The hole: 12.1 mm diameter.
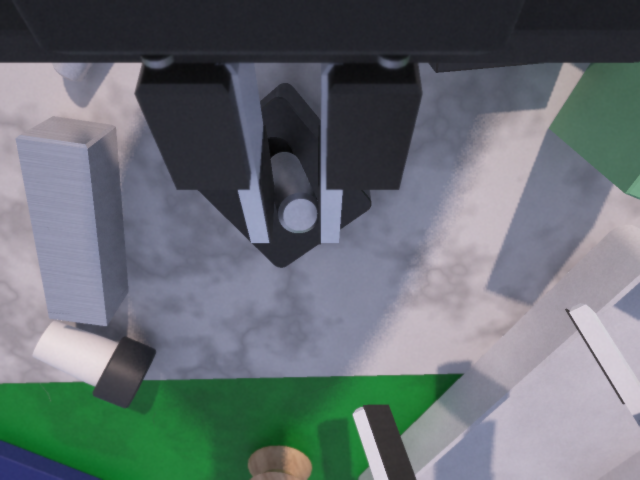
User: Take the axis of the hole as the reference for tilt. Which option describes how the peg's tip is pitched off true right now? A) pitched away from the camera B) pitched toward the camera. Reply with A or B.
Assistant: A
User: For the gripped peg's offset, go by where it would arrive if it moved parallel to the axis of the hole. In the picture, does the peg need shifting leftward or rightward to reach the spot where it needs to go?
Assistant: It needs shifting leftward.
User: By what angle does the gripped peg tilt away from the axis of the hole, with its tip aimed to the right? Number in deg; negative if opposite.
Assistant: -9
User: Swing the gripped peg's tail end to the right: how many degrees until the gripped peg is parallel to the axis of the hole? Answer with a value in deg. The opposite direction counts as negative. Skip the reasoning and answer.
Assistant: -9
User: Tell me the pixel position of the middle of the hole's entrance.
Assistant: (274, 156)
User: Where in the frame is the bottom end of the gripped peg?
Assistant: (284, 167)
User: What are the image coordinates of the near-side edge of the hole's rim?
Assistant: (279, 139)
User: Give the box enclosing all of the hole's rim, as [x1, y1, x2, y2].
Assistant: [257, 138, 292, 173]
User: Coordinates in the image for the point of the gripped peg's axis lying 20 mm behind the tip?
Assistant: (290, 187)
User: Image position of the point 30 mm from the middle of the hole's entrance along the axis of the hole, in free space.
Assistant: (262, 194)
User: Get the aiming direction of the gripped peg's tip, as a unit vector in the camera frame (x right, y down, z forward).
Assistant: [-0.16, -0.41, 0.90]
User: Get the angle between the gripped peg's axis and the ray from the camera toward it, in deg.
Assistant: 17
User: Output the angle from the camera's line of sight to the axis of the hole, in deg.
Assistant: 22
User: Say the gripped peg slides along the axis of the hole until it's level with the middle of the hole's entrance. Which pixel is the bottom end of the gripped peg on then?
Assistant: (286, 158)
